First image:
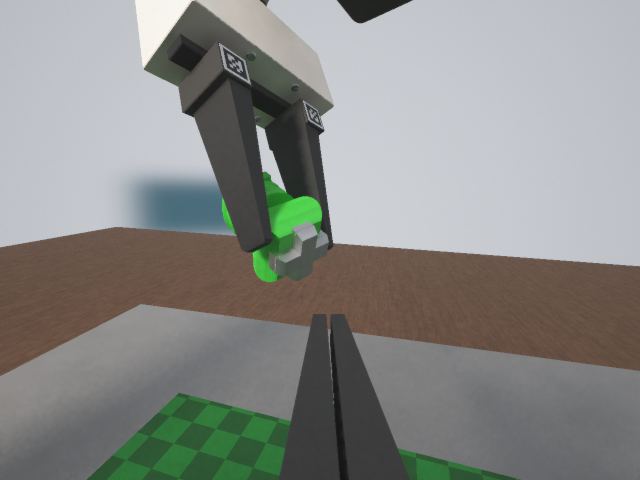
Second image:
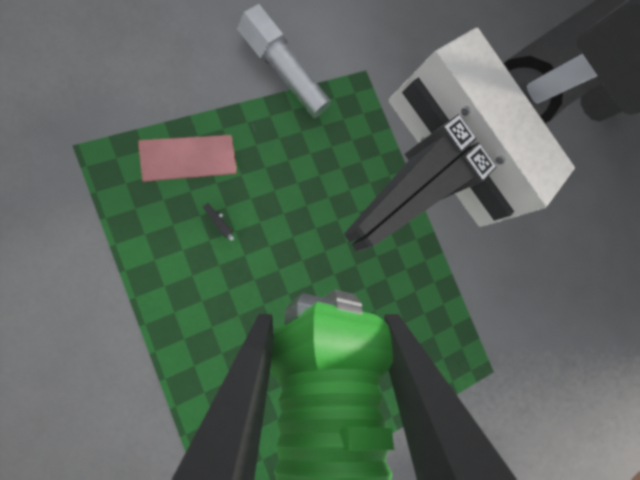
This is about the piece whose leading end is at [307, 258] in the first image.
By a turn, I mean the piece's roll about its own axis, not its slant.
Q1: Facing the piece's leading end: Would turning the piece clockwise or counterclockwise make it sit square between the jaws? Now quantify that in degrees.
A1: 30.0 degrees clockwise
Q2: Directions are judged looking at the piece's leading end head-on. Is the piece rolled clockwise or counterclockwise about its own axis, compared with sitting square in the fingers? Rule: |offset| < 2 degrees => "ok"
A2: Counterclockwise
